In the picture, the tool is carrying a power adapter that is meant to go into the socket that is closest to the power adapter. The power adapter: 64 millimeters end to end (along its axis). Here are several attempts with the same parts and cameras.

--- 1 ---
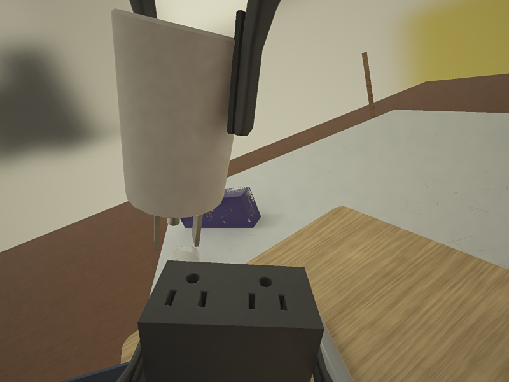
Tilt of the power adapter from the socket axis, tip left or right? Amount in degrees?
left, 4°
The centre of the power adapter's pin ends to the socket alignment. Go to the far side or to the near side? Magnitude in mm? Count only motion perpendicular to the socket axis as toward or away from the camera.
far side, 1.3 mm
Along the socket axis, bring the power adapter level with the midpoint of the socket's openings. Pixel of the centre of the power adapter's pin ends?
(178, 292)
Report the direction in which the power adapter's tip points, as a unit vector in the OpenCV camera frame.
[-0.21, 0.83, 0.51]
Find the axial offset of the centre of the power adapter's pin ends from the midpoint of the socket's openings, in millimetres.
28.0 mm

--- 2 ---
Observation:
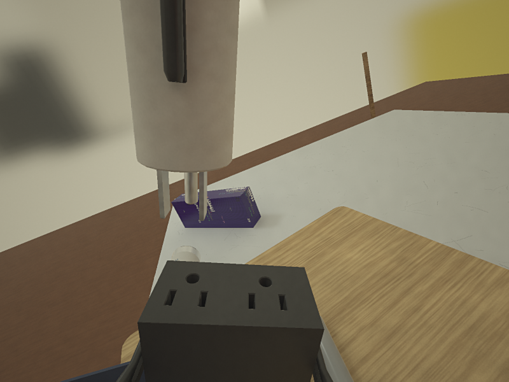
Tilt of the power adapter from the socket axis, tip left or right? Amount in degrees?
0°
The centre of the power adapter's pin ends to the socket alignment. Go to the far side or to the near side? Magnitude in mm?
0.0 mm
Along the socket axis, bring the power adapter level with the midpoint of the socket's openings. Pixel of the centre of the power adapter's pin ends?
(189, 288)
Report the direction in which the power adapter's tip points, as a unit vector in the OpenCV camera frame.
[-0.08, 0.92, 0.38]
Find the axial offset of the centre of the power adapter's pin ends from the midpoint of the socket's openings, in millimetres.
36.9 mm

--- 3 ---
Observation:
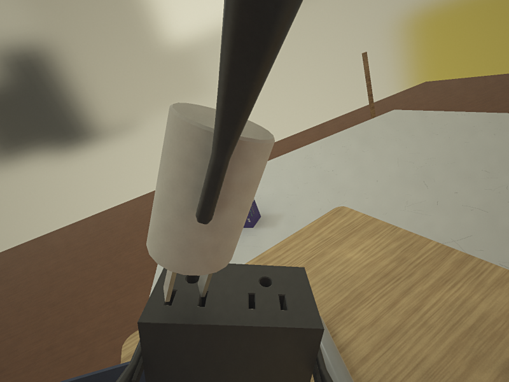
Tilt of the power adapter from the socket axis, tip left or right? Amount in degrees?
left, 12°
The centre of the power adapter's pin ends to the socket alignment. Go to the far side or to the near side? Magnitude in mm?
far side, 4.4 mm
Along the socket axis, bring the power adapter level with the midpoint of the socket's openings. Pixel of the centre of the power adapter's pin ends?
(182, 297)
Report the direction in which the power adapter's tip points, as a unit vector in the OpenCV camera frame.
[-0.31, 0.86, 0.41]
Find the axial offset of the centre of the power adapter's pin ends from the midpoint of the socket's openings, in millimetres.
7.9 mm

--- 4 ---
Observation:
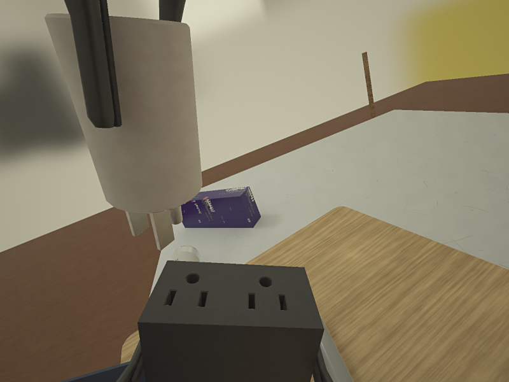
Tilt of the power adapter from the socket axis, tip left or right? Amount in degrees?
right, 5°
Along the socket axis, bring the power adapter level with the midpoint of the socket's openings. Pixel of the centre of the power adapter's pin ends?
(168, 288)
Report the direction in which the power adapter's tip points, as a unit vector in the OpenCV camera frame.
[-0.05, 0.85, 0.53]
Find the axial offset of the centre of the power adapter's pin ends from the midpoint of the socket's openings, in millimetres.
27.9 mm

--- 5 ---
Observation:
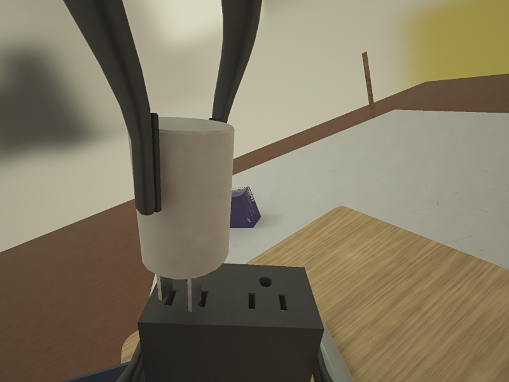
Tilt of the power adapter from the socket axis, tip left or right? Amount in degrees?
0°
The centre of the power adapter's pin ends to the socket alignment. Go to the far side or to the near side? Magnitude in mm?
far side, 5.3 mm
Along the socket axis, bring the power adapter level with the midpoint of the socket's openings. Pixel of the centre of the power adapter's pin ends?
(188, 298)
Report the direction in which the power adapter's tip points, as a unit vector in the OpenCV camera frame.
[-0.08, 0.92, 0.38]
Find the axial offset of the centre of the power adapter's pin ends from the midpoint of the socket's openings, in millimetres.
3.9 mm

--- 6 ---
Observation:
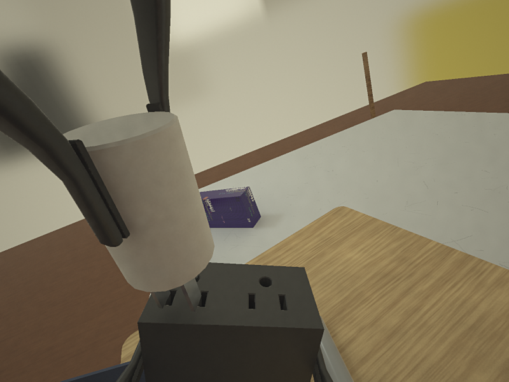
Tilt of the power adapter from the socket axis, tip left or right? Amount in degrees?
right, 14°
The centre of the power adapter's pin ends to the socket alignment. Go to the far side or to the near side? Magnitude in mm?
far side, 6.4 mm
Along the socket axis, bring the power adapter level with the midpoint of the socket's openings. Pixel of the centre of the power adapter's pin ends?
(186, 300)
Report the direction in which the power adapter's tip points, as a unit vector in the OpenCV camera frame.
[0.13, 0.85, 0.52]
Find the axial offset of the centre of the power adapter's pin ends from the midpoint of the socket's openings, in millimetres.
5.4 mm

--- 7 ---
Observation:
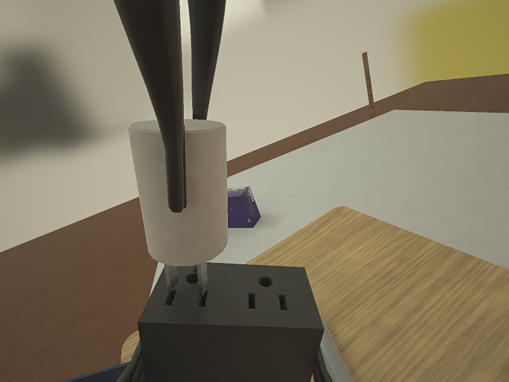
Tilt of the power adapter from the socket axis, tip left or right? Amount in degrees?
right, 3°
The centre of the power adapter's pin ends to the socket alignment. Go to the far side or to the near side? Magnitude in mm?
near side, 2.0 mm
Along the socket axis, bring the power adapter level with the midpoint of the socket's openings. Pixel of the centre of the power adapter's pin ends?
(193, 284)
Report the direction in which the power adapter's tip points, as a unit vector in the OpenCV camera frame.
[-0.03, 0.92, 0.38]
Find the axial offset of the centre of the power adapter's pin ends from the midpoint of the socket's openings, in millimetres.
2.7 mm

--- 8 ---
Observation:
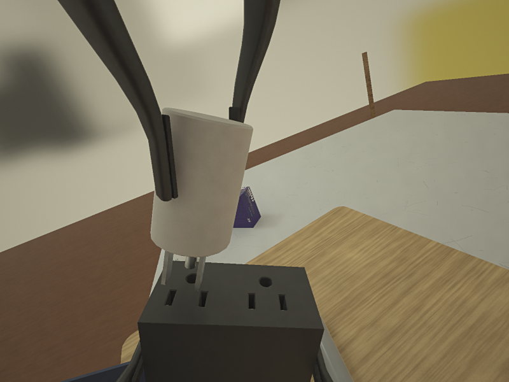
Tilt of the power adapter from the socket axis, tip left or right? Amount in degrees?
left, 8°
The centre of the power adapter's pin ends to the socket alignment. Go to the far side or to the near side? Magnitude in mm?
near side, 1.5 mm
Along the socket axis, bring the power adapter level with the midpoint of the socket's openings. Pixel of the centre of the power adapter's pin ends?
(186, 285)
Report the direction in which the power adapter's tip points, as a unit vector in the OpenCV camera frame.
[-0.21, 0.93, 0.30]
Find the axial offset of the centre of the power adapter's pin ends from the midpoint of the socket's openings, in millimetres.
5.8 mm
